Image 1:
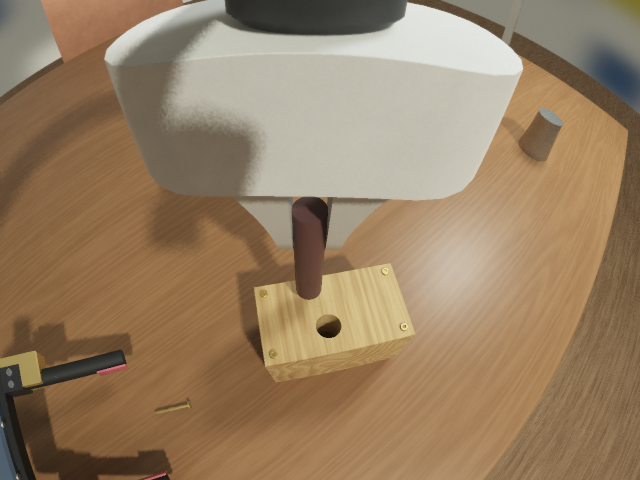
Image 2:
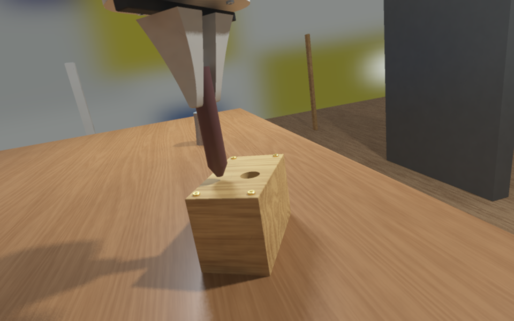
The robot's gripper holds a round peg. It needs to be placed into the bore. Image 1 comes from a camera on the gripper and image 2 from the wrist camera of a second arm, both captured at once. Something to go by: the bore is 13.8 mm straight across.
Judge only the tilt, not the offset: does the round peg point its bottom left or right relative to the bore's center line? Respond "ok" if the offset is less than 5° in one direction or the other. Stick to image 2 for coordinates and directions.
ok

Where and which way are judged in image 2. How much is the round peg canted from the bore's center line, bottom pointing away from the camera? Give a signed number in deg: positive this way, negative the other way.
-1

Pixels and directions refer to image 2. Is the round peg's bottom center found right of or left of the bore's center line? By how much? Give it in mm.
20.4 mm left

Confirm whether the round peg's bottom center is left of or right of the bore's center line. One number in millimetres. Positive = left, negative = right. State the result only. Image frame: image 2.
20.4

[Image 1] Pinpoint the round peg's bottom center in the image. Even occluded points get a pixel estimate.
[308, 294]

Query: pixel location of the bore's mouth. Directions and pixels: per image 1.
[328, 326]

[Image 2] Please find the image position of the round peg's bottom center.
[219, 175]

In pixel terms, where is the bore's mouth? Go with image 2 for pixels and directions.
[249, 174]

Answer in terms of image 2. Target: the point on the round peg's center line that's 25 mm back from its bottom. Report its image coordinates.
[212, 140]

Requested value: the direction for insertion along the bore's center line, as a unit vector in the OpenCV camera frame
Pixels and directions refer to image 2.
[0.14, 0.94, 0.30]

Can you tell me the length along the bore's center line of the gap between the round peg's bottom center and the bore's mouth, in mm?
2.9

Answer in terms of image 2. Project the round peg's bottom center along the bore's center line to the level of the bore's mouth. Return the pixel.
[220, 179]

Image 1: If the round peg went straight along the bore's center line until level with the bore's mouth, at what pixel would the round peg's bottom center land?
[308, 297]

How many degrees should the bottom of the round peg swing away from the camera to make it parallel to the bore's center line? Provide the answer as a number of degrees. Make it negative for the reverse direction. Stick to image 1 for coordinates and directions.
1

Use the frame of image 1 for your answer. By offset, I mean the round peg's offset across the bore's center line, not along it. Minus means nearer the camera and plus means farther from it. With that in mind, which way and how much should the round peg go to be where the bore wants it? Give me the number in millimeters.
-16.7 mm

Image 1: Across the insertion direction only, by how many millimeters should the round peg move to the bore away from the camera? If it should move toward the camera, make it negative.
-16.7 mm
